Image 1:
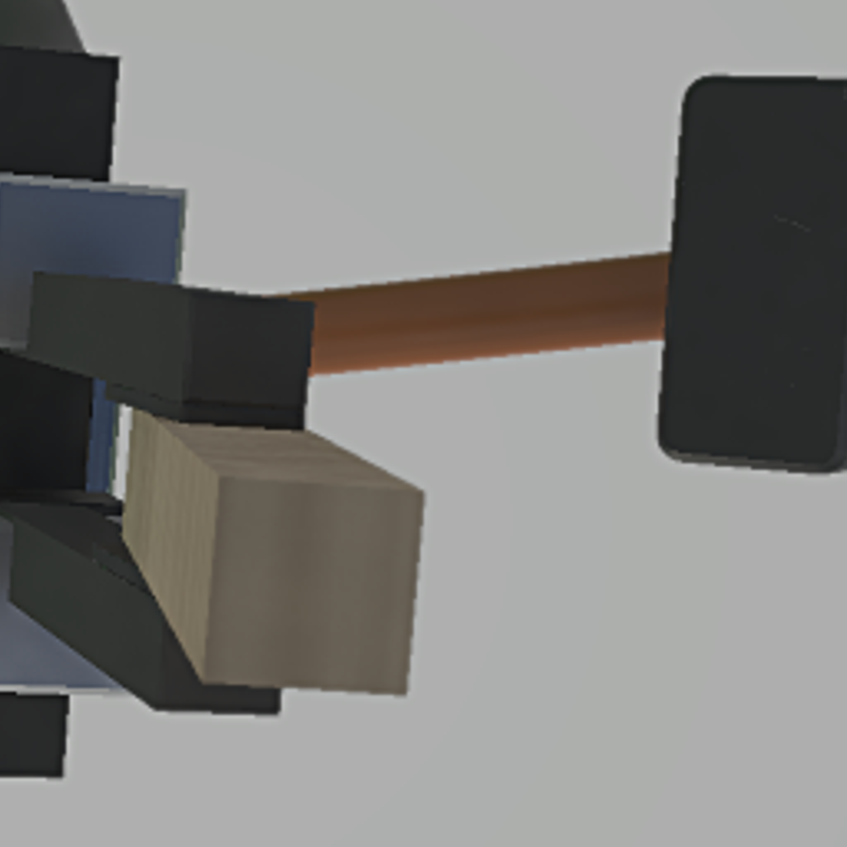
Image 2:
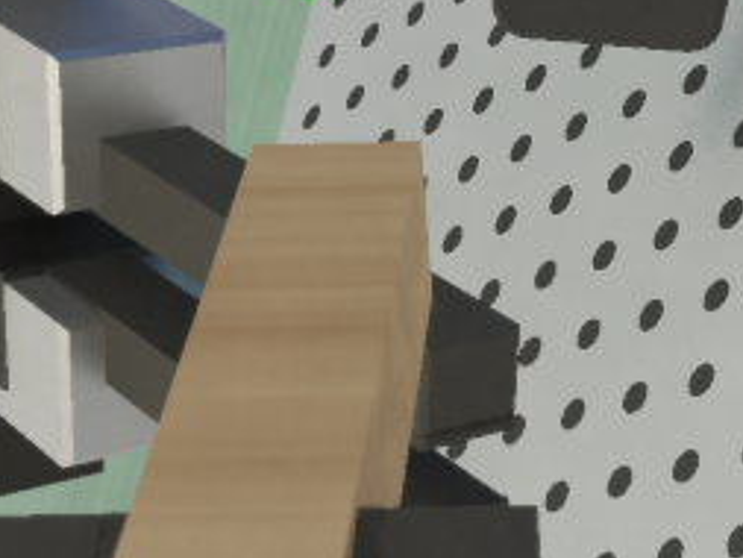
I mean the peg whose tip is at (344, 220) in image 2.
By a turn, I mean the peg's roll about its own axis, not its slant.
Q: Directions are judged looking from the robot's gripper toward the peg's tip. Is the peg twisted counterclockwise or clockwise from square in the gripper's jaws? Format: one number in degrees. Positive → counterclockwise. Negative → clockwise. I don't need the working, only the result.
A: 0.0
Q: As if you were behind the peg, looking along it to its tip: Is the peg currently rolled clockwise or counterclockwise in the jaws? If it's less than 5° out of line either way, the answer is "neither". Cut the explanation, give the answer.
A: neither
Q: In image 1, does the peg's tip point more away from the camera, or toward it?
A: Toward
